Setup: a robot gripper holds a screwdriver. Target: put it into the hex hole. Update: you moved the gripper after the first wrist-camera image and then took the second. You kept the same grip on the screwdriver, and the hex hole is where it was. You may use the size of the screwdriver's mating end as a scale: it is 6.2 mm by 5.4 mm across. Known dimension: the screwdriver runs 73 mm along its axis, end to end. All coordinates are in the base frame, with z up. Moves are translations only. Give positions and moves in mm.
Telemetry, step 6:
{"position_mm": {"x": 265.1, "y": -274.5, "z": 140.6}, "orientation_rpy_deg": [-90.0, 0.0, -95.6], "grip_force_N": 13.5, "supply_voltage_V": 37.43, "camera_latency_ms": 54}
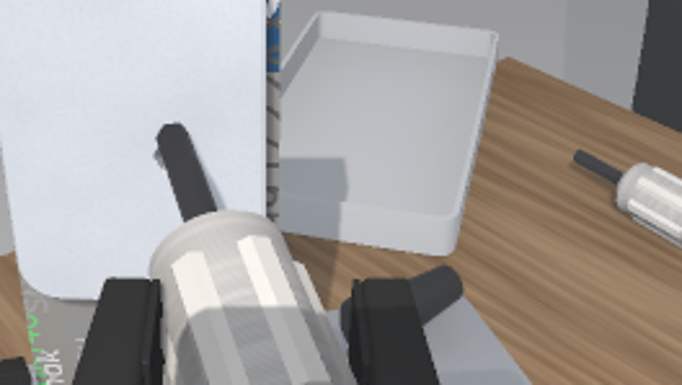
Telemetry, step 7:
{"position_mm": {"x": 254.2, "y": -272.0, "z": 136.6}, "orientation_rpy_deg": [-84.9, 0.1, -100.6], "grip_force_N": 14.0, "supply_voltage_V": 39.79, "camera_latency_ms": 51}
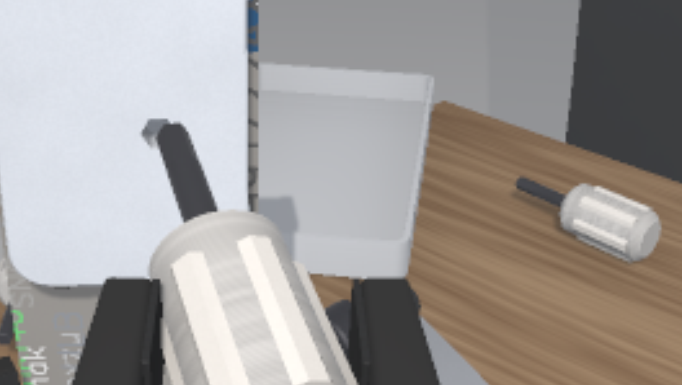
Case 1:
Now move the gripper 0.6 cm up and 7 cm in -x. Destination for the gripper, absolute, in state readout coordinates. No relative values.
{"x": 184.2, "y": -272.0, "z": 142.6}
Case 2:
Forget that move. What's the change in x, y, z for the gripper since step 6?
{"x": -10.9, "y": 2.5, "z": -4.0}
